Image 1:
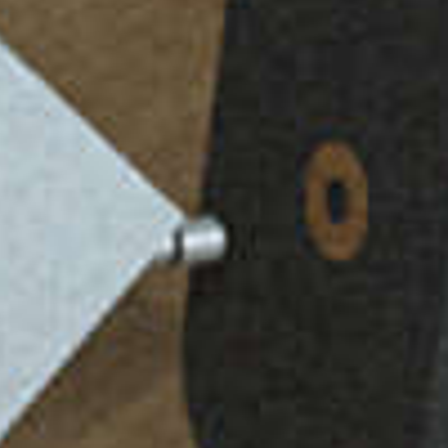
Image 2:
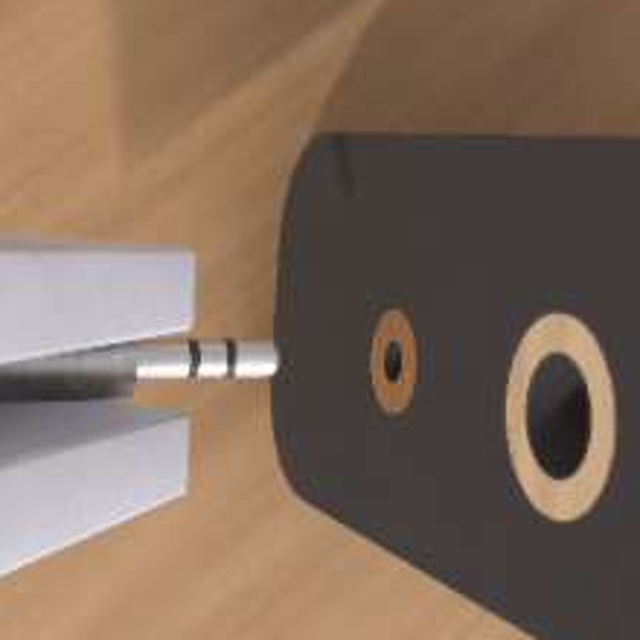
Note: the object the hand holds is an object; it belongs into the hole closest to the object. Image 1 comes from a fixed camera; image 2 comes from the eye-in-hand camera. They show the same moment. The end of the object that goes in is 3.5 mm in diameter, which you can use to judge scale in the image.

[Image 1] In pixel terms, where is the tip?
(216, 237)
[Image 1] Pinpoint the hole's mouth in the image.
(336, 200)
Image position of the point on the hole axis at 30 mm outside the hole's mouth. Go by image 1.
(13, 224)
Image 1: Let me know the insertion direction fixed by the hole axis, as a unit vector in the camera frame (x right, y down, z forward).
[0.89, -0.05, 0.46]
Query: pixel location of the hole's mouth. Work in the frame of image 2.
(393, 361)
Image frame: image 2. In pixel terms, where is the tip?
(274, 356)
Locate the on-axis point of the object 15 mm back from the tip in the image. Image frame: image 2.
(116, 359)
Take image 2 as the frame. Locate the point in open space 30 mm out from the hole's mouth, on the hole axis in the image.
(82, 356)
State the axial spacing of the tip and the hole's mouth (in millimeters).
11
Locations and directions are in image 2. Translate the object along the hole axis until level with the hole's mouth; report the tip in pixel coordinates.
(382, 358)
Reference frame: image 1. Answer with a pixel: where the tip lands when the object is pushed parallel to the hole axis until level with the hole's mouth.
(333, 228)
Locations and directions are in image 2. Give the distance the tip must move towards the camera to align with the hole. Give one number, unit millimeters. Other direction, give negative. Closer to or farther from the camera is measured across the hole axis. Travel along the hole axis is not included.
2
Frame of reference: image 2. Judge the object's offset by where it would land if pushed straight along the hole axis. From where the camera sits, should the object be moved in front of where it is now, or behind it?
in front
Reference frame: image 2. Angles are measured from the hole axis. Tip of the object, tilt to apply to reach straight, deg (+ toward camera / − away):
-2°
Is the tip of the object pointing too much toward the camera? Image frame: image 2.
Yes
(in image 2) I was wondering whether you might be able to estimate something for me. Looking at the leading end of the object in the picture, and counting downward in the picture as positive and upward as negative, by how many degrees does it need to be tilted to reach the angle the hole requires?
+2°
